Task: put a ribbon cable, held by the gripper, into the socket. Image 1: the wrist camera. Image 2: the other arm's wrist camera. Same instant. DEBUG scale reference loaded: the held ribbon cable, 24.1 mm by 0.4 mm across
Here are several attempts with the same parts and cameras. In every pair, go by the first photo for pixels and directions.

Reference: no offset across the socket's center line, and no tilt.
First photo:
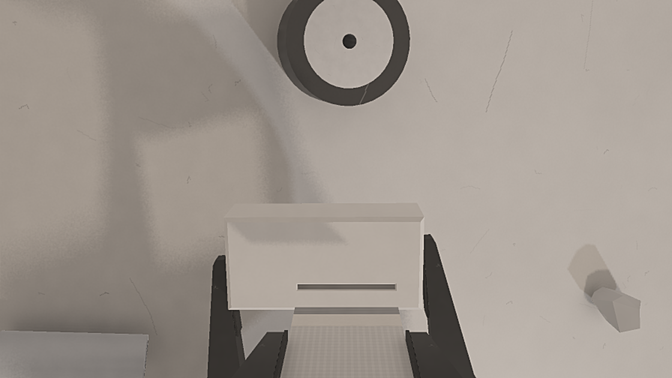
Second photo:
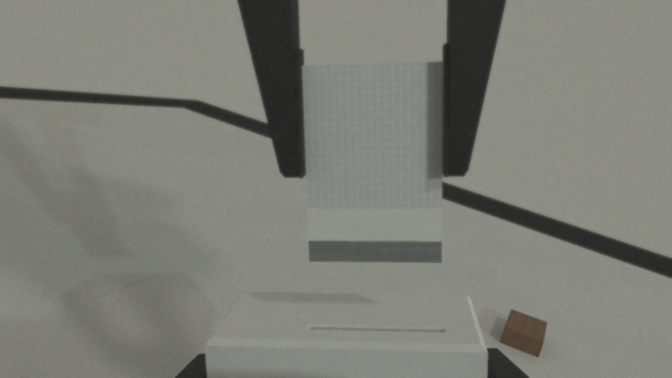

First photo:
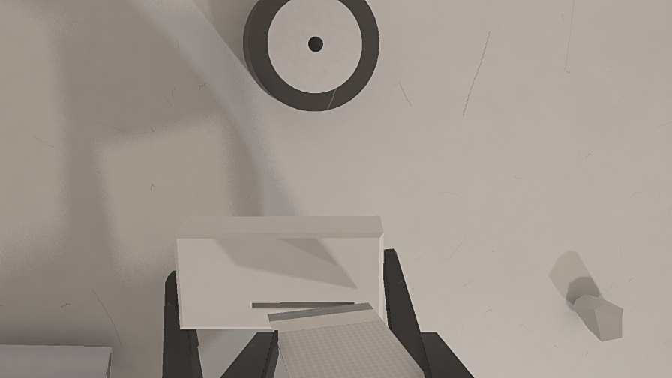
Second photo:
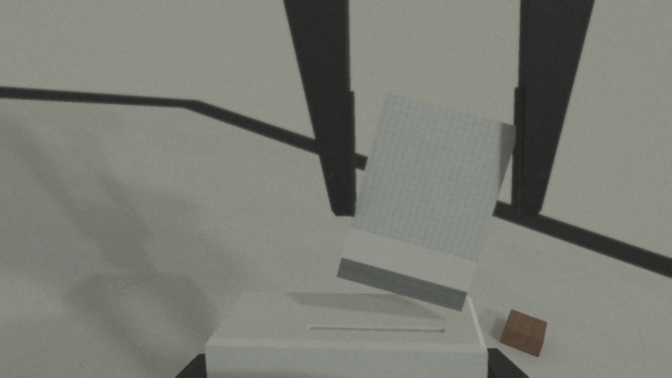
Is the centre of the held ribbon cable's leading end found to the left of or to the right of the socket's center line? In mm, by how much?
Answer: right, 3.9 mm
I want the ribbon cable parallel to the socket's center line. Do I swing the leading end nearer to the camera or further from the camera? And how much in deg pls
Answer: nearer, 3 degrees
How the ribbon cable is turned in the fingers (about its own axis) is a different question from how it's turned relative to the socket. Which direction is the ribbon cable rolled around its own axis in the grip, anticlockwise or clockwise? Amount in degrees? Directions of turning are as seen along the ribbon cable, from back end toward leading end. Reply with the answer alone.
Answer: 0 degrees
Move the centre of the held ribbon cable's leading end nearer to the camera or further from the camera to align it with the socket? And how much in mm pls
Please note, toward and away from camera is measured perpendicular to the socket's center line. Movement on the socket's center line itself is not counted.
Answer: further, 2.5 mm
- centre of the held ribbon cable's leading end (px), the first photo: (319, 308)
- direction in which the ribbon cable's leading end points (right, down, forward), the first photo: [-0.25, -0.20, 0.95]
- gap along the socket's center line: 6.1 mm

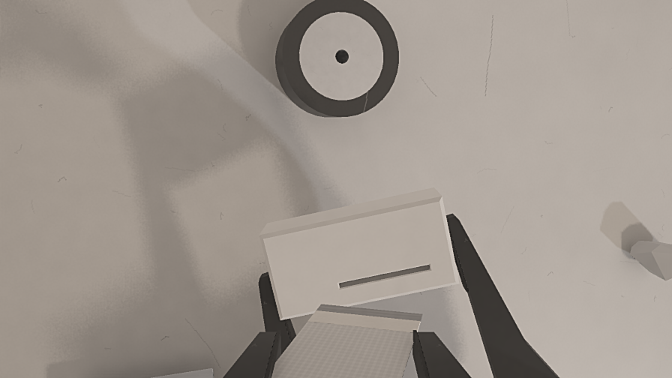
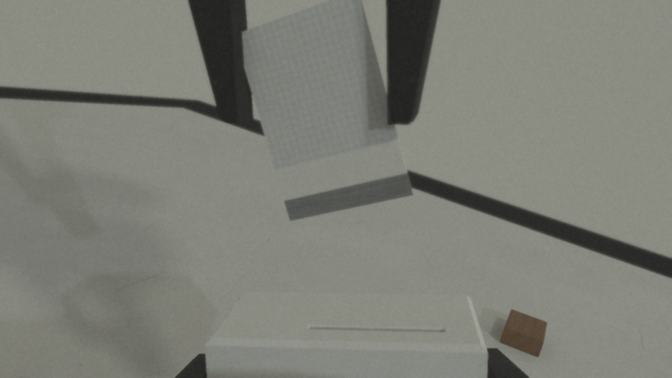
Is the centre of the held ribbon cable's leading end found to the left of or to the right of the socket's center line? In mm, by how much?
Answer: left, 4.5 mm
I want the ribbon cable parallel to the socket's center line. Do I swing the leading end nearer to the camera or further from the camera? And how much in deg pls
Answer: 0 degrees
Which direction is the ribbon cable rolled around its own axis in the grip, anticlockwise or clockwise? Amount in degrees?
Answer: 0 degrees
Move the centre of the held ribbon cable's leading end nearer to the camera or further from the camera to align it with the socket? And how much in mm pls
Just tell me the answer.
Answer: 0.0 mm
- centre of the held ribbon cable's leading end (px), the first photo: (370, 309)
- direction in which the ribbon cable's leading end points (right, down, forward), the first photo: [0.27, -0.19, 0.94]
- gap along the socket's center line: 23.0 mm

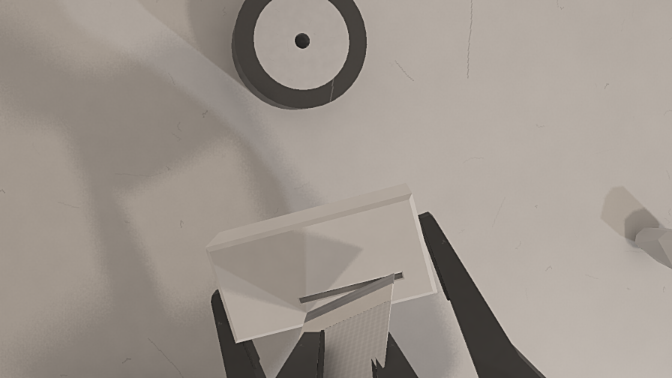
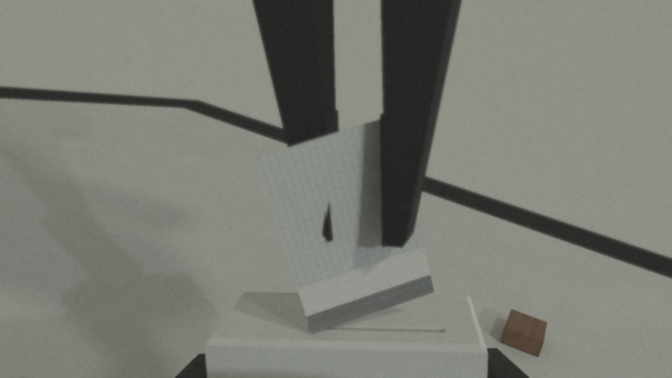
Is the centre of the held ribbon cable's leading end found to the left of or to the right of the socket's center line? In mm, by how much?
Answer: left, 0.3 mm
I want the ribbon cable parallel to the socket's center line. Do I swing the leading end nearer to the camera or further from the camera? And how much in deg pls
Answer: further, 16 degrees
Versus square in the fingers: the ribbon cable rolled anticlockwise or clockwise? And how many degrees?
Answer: anticlockwise, 33 degrees
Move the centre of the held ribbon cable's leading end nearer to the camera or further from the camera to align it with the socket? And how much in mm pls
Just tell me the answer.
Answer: nearer, 0.2 mm
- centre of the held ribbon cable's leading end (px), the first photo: (349, 294)
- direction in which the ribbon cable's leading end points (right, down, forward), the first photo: [0.15, -0.43, 0.89]
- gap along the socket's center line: 3.2 mm

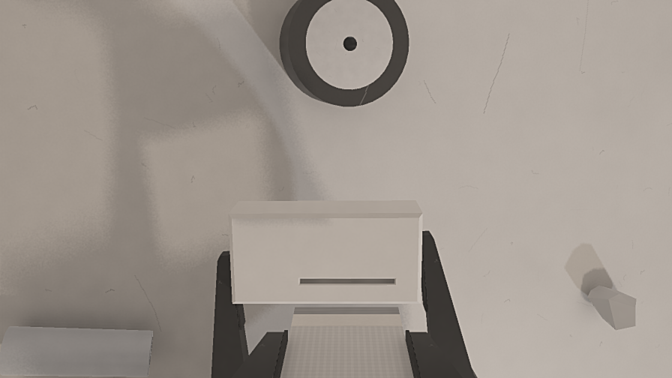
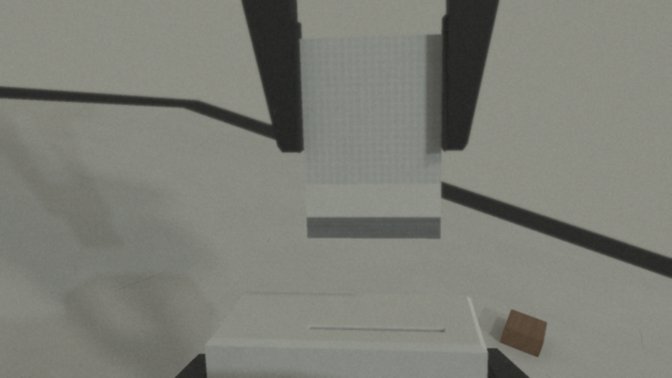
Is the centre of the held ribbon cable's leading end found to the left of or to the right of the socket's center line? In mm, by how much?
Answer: left, 0.2 mm
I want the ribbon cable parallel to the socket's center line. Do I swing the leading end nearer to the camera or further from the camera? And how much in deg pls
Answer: 0 degrees
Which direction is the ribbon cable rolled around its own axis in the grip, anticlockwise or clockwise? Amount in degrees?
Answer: 0 degrees
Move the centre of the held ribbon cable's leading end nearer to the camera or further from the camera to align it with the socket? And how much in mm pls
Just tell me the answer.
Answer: further, 0.1 mm
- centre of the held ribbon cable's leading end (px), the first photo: (346, 307)
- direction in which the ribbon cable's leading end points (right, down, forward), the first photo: [0.02, -0.21, 0.98]
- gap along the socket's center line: 17.5 mm

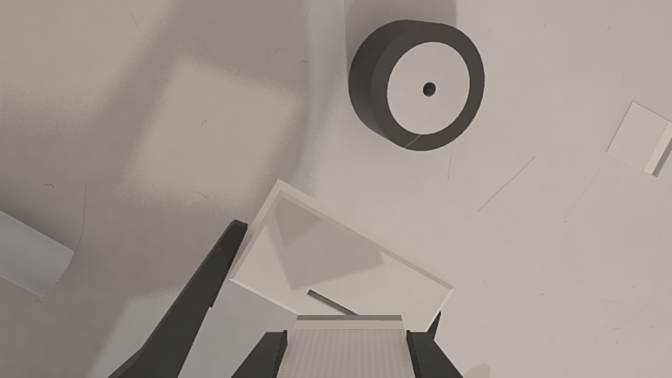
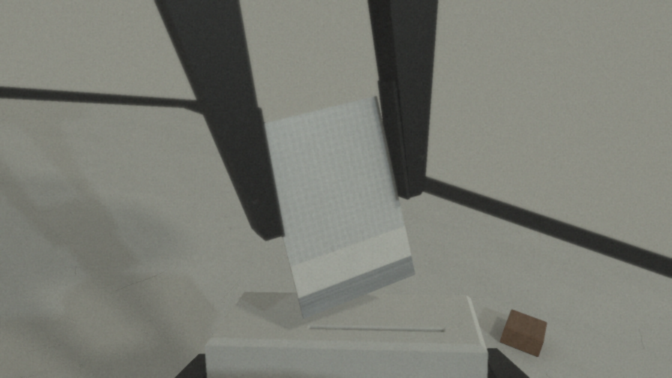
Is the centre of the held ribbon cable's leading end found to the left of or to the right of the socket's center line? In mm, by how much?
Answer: left, 0.7 mm
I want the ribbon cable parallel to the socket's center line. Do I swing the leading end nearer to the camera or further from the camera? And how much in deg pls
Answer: nearer, 9 degrees
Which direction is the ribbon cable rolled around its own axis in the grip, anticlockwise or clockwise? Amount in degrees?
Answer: 0 degrees
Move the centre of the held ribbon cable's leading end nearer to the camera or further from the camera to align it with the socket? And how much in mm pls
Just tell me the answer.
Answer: further, 2.8 mm
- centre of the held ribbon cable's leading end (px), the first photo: (349, 315)
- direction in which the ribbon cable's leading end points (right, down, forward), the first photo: [0.04, -0.09, 1.00]
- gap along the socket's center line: 6.0 mm
